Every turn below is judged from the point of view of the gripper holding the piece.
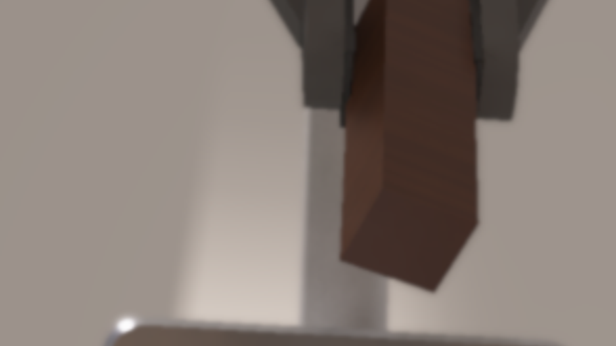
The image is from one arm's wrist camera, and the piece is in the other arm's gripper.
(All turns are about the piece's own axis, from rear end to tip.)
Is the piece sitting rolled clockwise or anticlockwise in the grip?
Anticlockwise
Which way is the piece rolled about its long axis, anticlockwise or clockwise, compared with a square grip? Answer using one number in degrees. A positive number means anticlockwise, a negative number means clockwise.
+20
